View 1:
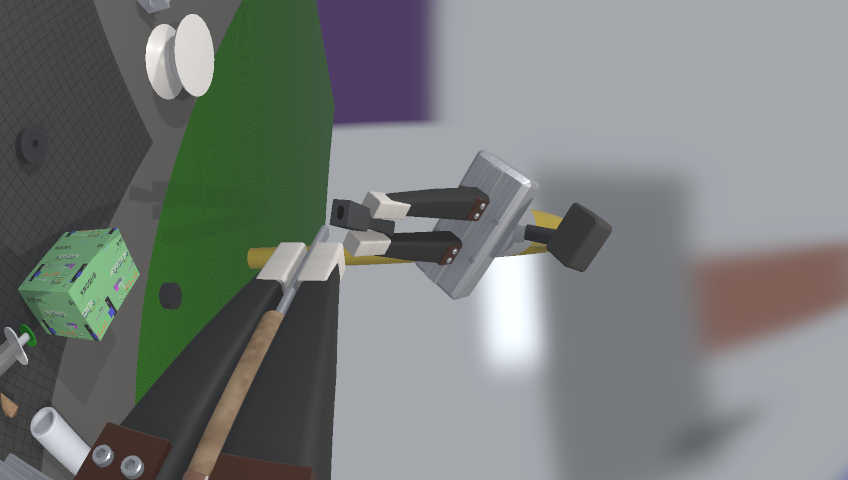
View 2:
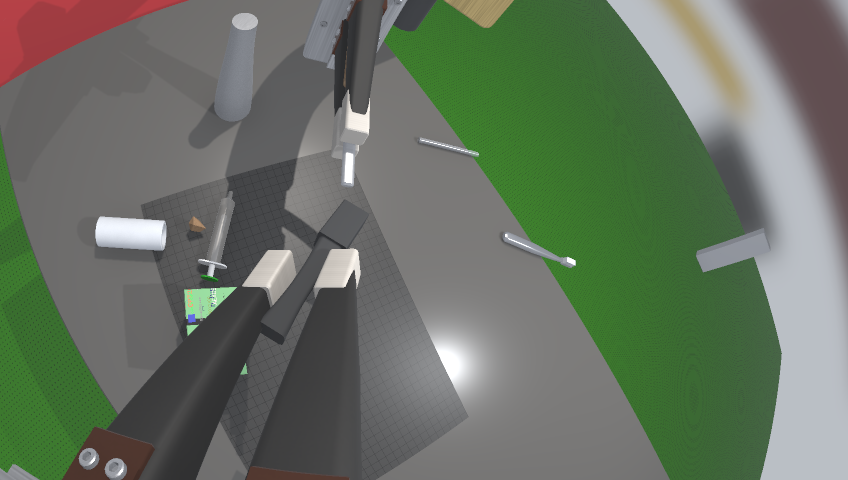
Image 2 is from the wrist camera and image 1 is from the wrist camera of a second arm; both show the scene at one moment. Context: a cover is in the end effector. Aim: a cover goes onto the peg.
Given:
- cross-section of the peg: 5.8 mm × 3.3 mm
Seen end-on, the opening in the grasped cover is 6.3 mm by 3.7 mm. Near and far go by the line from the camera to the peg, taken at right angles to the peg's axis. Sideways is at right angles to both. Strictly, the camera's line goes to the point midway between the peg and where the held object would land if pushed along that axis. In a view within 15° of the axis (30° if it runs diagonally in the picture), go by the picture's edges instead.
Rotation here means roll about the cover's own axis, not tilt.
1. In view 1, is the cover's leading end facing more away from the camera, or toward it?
toward
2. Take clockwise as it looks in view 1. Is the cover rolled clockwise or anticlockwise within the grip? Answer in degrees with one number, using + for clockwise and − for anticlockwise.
-28.7
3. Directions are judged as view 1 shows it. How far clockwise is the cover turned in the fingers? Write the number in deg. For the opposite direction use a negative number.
-28.7
